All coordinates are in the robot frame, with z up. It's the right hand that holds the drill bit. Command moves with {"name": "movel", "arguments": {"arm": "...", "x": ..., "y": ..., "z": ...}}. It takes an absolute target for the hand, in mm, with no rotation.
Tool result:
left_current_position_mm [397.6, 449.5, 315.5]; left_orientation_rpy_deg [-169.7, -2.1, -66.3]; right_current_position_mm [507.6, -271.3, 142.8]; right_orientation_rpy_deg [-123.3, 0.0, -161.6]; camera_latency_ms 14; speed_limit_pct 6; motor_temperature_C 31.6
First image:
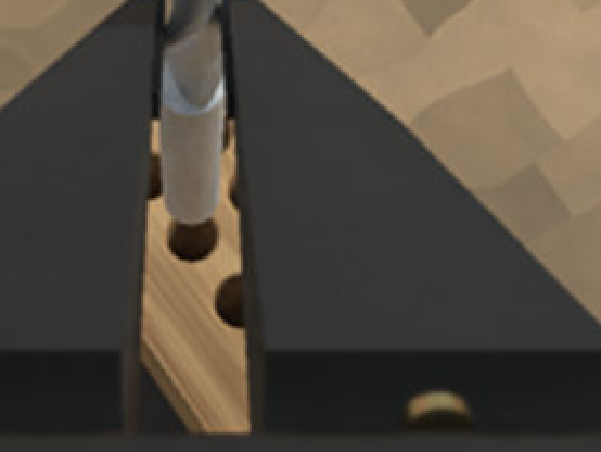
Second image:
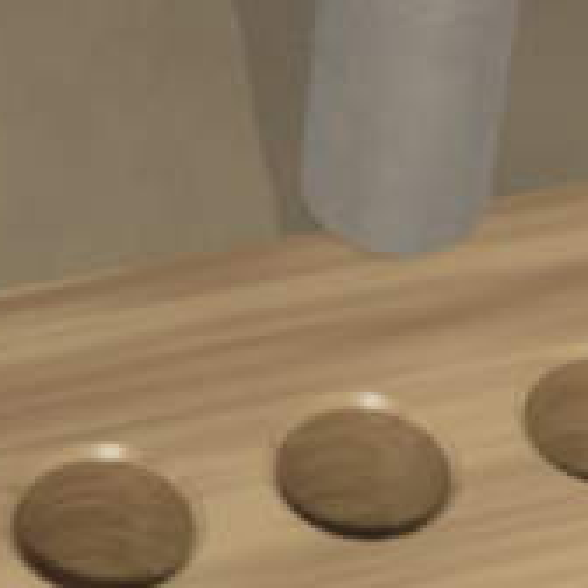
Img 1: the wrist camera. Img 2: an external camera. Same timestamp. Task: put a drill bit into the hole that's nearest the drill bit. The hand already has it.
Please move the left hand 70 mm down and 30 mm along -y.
{"name": "movel", "arguments": {"arm": "left", "x": 397.6, "y": 419.5, "z": 245.5}}
